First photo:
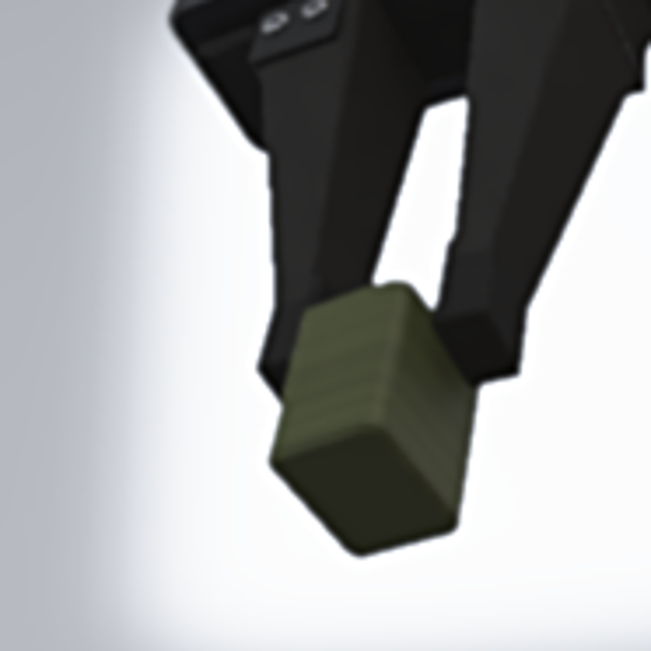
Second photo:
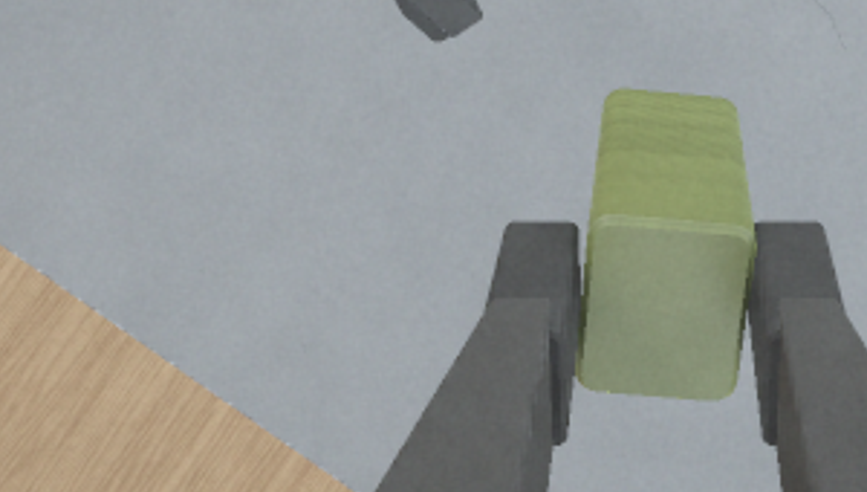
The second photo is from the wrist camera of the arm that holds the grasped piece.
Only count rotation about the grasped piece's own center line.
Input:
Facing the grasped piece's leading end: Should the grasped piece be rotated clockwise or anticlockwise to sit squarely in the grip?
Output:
clockwise
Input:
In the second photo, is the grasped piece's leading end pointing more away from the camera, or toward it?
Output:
away
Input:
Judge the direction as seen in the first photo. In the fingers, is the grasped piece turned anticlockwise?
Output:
yes
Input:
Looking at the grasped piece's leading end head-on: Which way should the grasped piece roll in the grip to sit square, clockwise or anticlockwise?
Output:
clockwise
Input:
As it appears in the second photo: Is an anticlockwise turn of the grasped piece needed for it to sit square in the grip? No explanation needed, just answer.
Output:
yes
